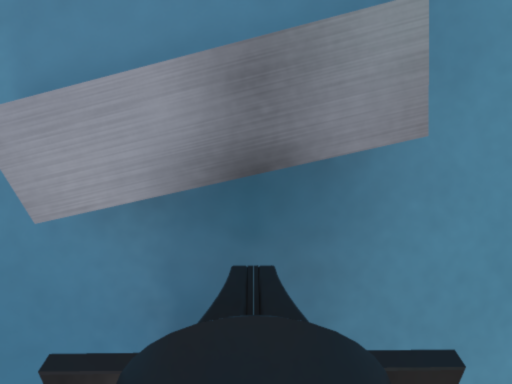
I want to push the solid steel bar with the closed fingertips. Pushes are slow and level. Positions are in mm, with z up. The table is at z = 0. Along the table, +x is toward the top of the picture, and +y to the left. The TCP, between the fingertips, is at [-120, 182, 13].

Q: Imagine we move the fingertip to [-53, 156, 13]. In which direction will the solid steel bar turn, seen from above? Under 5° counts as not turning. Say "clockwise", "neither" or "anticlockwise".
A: anticlockwise

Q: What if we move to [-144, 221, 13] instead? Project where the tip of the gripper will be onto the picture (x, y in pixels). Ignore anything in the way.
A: [168, 313]
